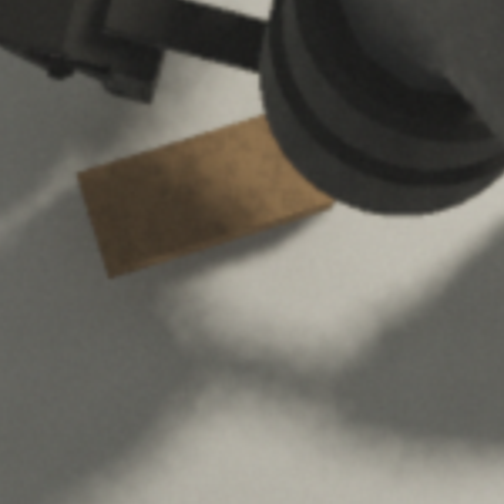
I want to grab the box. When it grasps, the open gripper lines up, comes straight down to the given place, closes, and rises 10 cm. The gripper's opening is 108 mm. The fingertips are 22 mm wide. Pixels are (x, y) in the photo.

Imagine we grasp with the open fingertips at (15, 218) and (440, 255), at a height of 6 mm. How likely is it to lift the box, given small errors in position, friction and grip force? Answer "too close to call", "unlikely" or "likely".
too close to call
